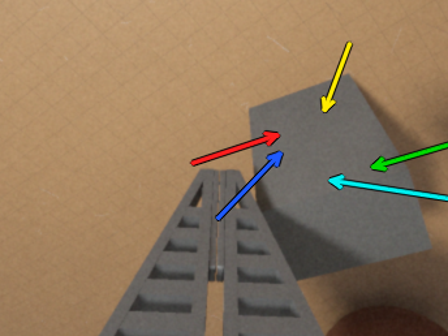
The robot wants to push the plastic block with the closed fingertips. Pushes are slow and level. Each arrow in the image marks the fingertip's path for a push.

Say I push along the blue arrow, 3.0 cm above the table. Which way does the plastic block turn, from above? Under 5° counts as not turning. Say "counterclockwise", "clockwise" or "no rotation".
clockwise
